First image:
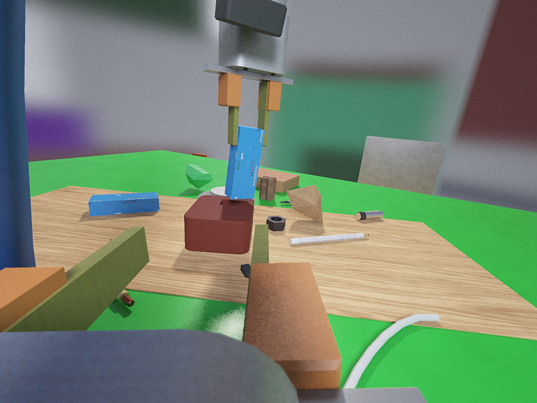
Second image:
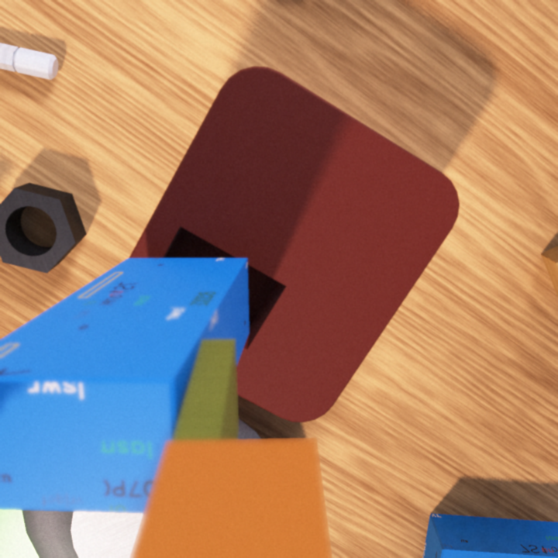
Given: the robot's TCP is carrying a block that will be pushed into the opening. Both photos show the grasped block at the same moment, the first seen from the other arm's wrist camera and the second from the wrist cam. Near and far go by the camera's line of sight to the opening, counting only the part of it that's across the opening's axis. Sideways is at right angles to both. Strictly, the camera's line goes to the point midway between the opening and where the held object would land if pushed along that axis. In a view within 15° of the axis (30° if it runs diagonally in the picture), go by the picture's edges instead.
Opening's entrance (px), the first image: (234, 202)
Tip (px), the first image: (239, 196)
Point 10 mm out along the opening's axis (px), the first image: (234, 195)
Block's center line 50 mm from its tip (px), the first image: (244, 159)
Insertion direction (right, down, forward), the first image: [-0.08, 0.95, 0.31]
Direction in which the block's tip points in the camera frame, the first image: [-0.17, 0.93, 0.32]
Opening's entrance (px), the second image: (214, 289)
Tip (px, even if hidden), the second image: (189, 295)
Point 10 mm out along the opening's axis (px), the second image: (211, 300)
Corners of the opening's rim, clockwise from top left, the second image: (180, 226), (286, 286), (247, 349), (142, 293)
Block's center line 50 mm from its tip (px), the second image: (139, 354)
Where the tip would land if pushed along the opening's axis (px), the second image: (193, 286)
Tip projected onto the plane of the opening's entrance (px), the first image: (238, 202)
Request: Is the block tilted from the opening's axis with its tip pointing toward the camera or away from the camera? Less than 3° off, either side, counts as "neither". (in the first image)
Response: neither
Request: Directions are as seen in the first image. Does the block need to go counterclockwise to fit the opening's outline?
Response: No
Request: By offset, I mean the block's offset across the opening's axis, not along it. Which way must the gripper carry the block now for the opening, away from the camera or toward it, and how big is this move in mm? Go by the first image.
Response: Toward the camera, 2 mm.
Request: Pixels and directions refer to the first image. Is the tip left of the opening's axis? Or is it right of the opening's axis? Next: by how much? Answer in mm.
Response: Right, 6 mm
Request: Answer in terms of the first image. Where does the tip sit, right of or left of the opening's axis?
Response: Right
